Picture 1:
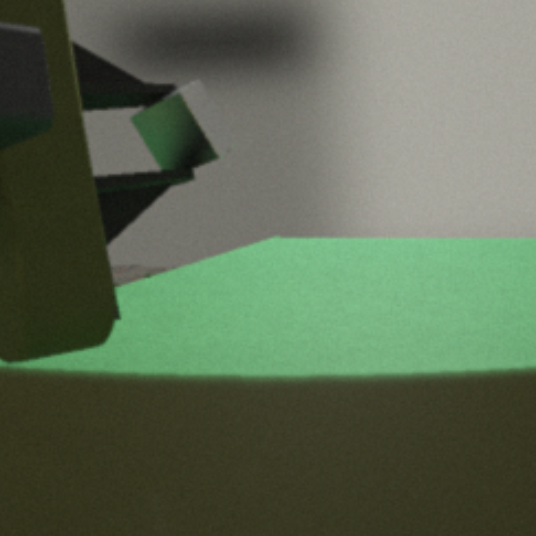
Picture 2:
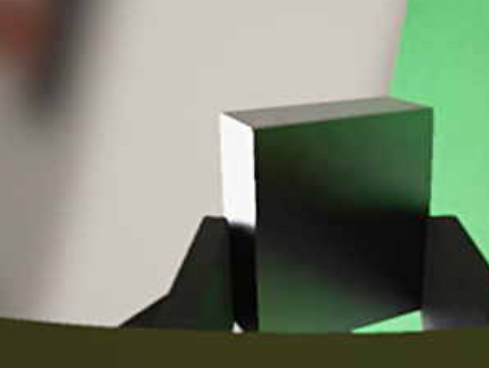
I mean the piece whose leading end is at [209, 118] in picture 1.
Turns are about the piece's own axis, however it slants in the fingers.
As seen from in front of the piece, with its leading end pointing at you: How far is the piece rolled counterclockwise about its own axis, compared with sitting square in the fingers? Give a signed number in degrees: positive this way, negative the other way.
26

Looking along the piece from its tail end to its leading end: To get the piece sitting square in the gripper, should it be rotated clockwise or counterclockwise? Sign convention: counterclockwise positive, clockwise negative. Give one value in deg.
26

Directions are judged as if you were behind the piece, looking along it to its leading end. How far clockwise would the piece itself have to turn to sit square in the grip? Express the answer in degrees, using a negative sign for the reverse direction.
-26

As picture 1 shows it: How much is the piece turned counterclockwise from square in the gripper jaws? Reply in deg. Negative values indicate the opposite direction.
26
